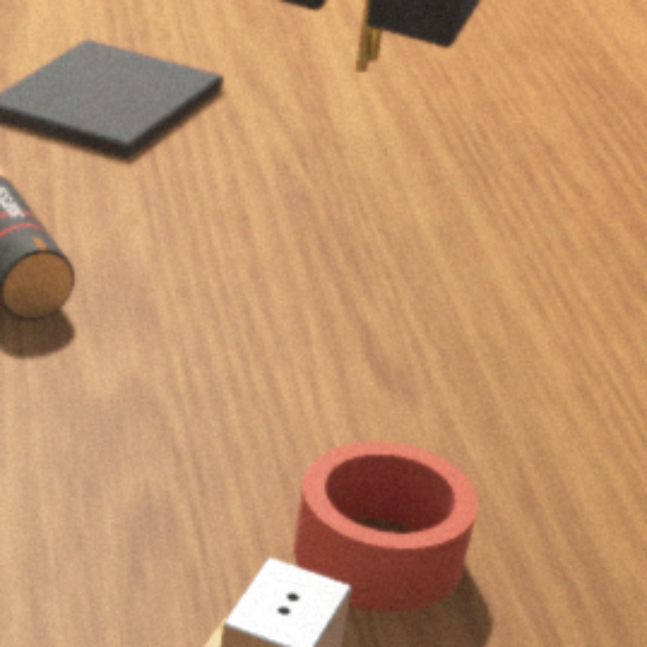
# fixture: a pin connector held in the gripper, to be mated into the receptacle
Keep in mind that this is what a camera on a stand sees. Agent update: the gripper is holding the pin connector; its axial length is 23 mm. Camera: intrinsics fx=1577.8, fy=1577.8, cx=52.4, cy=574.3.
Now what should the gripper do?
It's lined up and straight, so push it straight in.
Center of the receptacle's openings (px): (288, 603)
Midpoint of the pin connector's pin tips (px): (366, 64)
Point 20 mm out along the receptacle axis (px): (304, 497)
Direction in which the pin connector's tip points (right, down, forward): [-0.01, 0.75, 0.66]
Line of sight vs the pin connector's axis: 67°
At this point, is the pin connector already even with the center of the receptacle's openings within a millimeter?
No
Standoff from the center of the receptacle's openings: 83 mm
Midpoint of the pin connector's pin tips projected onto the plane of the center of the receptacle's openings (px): (287, 604)
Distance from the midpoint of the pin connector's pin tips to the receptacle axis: 0 mm
